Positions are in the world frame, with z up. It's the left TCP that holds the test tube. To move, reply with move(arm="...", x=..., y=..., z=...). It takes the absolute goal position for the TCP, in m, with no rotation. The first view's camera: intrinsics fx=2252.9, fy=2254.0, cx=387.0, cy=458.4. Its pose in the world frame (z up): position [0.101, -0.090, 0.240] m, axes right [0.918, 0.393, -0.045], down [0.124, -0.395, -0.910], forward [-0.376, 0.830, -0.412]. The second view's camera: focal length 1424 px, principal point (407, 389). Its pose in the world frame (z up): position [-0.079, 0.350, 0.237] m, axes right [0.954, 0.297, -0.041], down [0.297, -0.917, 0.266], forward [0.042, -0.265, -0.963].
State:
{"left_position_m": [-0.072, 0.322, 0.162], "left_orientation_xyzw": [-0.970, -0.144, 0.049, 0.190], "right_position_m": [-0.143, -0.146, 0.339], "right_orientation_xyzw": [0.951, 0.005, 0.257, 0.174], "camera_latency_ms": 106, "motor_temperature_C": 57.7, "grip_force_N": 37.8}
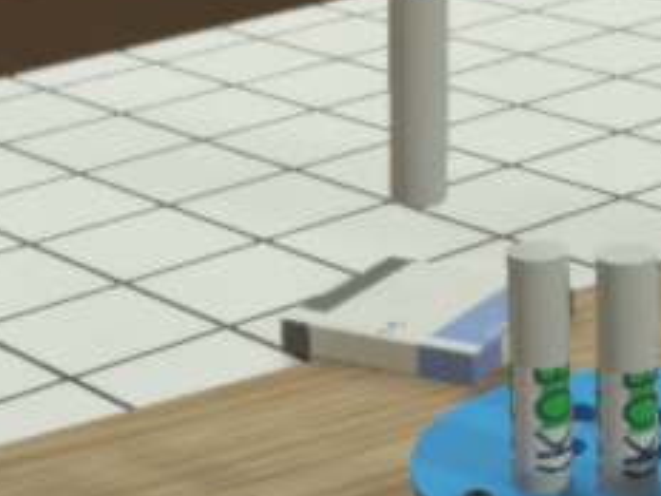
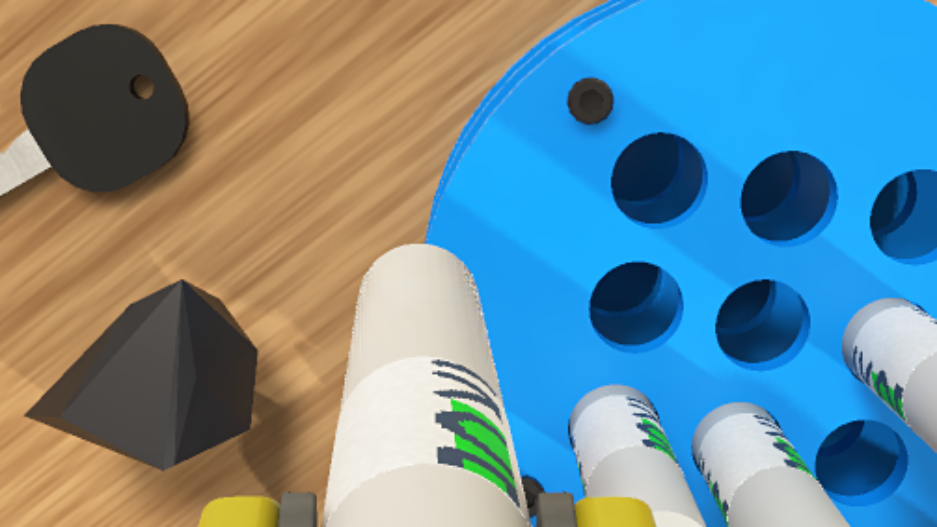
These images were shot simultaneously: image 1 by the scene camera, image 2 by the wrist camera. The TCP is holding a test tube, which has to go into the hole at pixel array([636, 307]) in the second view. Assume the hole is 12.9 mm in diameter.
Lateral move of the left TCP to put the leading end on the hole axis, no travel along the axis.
move(arm="left", x=-0.042, y=0.319, z=0.162)

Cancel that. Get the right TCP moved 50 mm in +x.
move(arm="right", x=-0.093, y=-0.146, z=0.339)
